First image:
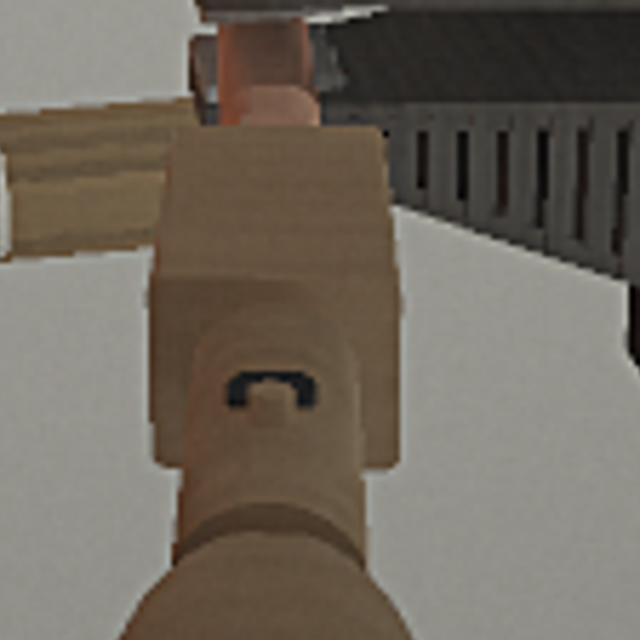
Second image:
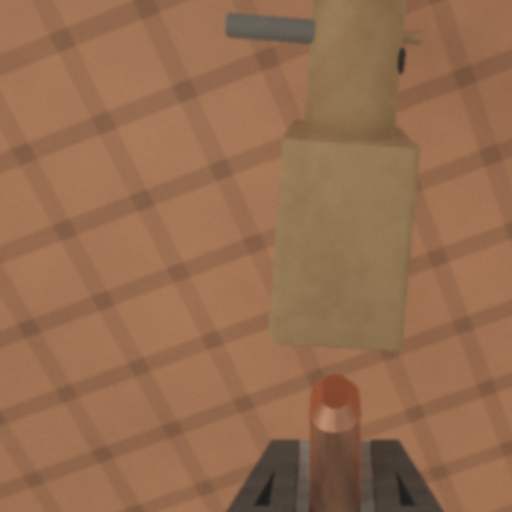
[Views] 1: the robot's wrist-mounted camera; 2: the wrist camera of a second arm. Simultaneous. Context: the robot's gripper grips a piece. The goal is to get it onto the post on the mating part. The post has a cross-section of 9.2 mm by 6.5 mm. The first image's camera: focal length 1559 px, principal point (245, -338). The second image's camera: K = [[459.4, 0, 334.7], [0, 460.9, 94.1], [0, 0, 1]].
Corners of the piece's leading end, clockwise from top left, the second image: (284, 271), (385, 279), (403, 354), (266, 344)
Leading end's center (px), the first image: (278, 205)
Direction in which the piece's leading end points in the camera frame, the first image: [0.03, -0.19, 0.98]
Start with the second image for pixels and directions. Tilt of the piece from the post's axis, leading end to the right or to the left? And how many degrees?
4.4 degrees left
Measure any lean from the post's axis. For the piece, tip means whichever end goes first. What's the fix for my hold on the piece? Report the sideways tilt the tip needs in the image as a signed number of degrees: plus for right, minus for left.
4.4°
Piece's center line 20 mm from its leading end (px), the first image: (274, 357)
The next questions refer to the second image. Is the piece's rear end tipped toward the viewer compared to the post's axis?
No
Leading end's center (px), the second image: (335, 306)
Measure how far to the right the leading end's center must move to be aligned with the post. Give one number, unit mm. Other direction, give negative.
0.0
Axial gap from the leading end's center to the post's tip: 11.6 mm
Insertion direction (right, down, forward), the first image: [-0.03, -0.26, 0.96]
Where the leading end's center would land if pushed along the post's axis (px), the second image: (335, 391)
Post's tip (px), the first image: (270, 127)
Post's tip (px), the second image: (335, 390)
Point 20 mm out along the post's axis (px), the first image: (281, 270)
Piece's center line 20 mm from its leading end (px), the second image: (347, 148)
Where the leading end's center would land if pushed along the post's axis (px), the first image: (272, 127)
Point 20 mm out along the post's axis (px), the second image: (335, 241)
